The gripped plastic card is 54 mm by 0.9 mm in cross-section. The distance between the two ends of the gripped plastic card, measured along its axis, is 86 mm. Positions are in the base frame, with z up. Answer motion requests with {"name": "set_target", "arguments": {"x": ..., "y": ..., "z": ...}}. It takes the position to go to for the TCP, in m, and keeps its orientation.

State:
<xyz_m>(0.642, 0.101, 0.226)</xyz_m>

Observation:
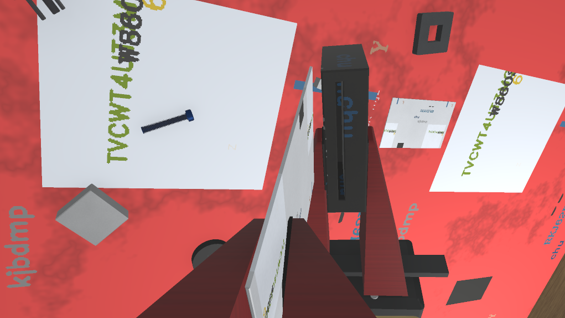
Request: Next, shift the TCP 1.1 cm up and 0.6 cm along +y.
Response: {"name": "set_target", "arguments": {"x": 0.642, "y": 0.107, "z": 0.237}}
